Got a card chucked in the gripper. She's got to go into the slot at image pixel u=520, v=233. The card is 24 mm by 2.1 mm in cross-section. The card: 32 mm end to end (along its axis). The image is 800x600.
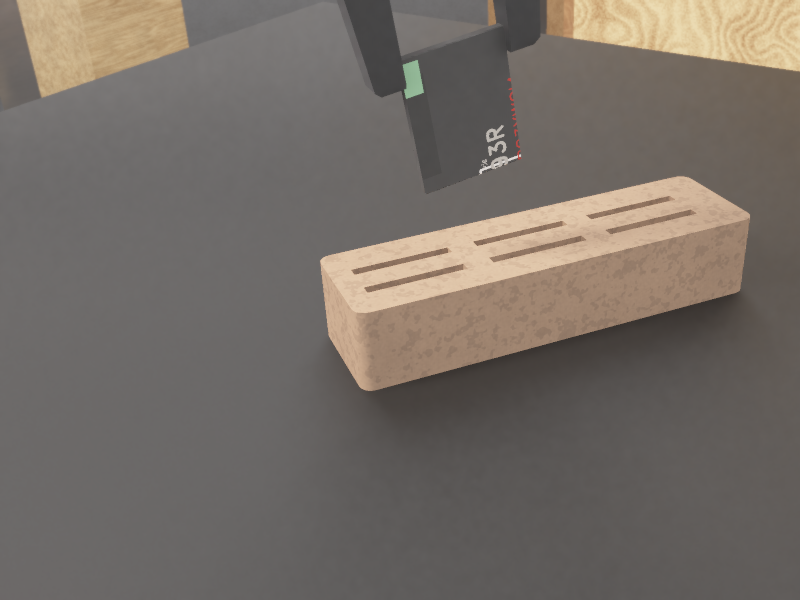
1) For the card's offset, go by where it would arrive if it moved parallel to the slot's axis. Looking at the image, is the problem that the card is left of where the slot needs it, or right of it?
It's left of it.
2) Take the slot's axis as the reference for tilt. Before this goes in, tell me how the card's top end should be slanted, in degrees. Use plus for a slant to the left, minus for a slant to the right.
-7°
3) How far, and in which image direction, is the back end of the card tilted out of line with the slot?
7° to the left
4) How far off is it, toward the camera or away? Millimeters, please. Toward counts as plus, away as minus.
+10 mm
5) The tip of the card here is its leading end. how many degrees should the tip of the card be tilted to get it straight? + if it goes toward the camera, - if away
+6°
